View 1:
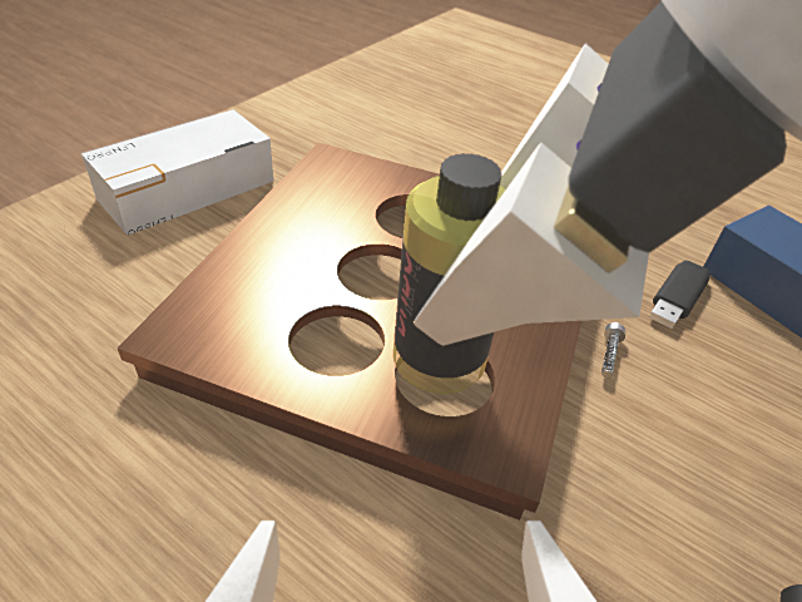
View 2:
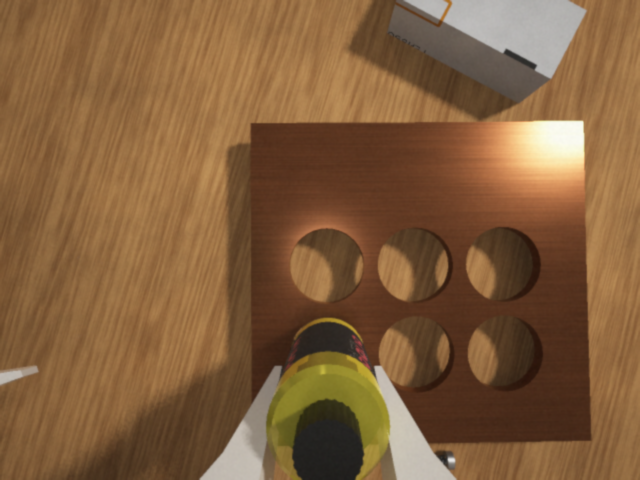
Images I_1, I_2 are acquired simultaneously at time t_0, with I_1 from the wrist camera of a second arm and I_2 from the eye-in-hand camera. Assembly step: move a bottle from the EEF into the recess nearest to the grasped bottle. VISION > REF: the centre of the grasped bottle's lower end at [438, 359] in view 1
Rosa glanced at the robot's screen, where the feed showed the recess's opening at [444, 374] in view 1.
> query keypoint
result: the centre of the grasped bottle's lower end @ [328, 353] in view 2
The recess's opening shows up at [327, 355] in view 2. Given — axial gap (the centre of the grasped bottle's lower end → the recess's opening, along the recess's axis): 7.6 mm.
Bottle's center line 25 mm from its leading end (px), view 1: [446, 314]
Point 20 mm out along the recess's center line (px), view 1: [450, 340]
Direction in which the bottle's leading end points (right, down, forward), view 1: [-0.07, 0.71, 0.70]
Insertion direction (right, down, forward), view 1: [-0.07, 0.72, 0.69]
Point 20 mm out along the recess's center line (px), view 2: [328, 368]
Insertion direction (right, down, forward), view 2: [-0.01, 0.02, 1.00]
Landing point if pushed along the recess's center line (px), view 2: [327, 349]
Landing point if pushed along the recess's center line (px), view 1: [436, 371]

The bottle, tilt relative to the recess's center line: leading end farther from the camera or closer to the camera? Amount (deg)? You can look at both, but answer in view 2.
0 degrees

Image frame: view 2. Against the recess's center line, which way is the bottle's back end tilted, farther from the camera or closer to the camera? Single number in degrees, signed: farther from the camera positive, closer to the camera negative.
0

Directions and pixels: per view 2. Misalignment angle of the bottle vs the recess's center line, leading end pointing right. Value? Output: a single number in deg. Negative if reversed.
+1

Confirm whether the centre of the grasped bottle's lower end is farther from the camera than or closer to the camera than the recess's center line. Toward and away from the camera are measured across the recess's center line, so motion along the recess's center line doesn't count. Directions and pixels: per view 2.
Closer

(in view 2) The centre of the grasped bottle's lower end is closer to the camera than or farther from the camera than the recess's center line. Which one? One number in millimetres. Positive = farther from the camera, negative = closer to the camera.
-3.4
